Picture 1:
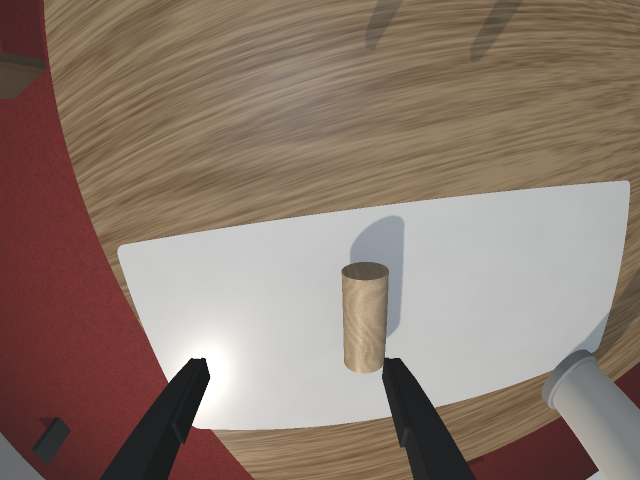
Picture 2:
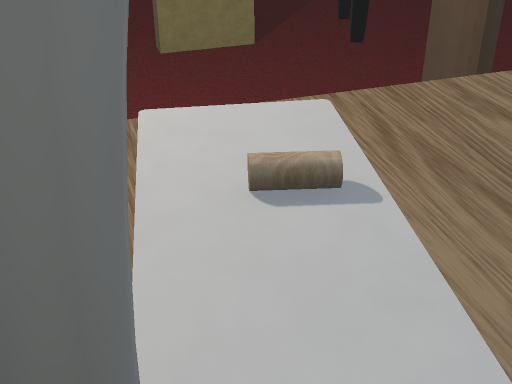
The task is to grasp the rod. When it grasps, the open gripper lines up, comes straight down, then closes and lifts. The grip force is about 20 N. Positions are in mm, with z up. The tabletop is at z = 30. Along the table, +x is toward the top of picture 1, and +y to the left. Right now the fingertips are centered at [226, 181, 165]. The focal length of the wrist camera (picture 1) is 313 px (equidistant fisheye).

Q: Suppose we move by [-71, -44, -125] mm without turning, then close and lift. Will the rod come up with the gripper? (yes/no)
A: yes

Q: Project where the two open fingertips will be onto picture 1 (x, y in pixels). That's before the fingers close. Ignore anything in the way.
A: [317, 338] and [397, 334]

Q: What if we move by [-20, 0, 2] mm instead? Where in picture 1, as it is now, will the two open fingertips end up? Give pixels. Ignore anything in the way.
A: [215, 405] and [378, 405]

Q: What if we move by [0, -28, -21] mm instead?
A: [281, 340] and [431, 333]
